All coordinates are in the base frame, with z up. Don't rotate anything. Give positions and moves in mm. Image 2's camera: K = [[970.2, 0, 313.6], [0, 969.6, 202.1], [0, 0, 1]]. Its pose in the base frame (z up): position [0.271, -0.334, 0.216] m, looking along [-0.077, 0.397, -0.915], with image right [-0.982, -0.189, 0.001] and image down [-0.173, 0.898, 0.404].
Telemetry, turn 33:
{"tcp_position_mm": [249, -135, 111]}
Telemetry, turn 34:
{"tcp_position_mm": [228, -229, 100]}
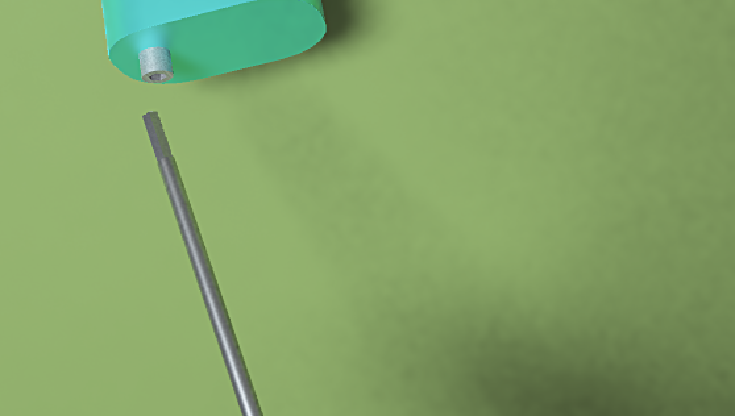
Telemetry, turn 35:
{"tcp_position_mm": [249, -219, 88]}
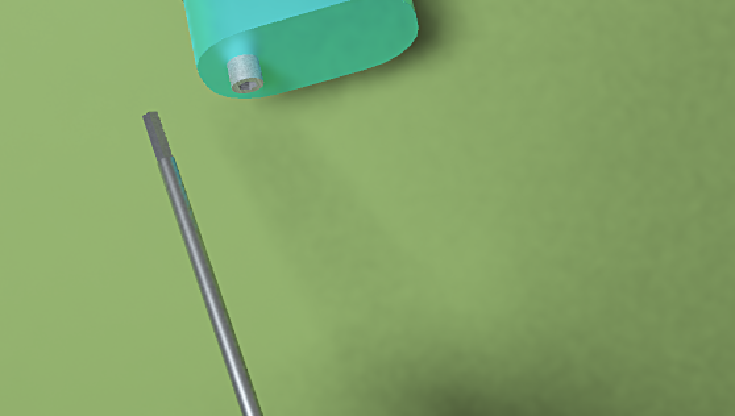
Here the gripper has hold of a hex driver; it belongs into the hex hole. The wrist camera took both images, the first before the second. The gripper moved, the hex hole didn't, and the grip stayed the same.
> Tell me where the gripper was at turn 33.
[249, -135, 111]
